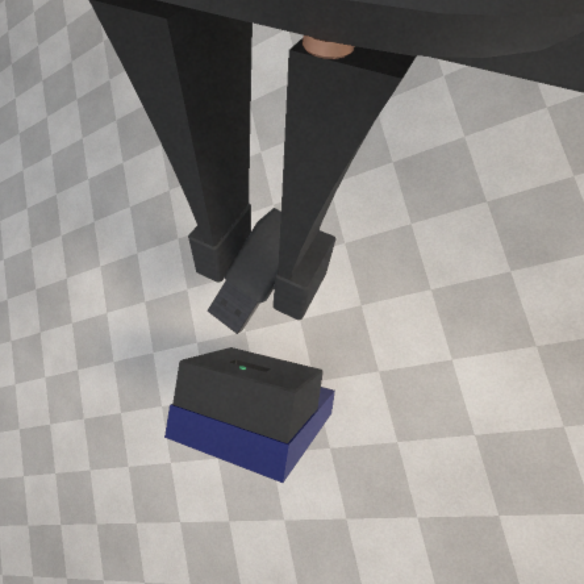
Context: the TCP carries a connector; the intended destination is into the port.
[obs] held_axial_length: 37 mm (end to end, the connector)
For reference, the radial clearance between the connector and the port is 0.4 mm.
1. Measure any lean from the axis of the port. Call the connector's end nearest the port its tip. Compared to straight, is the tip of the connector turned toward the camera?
No
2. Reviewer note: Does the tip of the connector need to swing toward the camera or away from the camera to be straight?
The tip needs to swing 15° toward the camera.
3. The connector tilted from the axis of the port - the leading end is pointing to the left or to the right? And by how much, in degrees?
23° left
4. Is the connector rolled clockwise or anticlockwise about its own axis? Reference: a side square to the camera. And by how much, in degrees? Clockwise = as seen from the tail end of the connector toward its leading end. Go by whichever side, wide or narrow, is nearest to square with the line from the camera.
14° clockwise
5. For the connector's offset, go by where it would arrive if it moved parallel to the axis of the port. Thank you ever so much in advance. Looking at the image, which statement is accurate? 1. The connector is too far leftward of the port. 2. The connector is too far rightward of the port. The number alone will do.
1
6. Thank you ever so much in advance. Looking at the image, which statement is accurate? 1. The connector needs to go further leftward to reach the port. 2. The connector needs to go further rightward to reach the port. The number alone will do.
2
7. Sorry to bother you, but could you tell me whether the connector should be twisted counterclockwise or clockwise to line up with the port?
Clockwise
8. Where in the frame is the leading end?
[224, 321]
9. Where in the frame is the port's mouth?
[250, 365]
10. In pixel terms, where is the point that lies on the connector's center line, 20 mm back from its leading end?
[258, 267]
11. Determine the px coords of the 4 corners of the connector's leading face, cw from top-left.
[206, 311], [212, 309], [242, 331], [236, 334]
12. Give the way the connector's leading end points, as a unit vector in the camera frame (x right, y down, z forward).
[-0.53, 0.83, 0.19]
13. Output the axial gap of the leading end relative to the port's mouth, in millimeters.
12.6
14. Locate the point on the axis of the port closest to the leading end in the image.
[256, 325]
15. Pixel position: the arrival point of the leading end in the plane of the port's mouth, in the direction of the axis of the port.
[218, 362]
